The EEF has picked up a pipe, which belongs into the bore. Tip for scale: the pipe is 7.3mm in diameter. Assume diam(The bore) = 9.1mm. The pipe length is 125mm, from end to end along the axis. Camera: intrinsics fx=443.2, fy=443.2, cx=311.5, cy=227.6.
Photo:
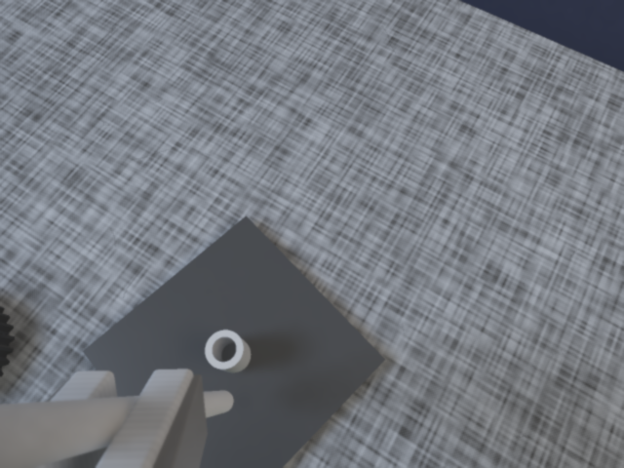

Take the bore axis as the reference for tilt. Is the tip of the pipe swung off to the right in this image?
Yes.
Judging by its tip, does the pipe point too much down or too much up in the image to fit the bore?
up
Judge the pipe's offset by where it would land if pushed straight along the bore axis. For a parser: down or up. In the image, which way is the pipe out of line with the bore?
down
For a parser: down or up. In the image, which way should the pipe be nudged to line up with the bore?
up
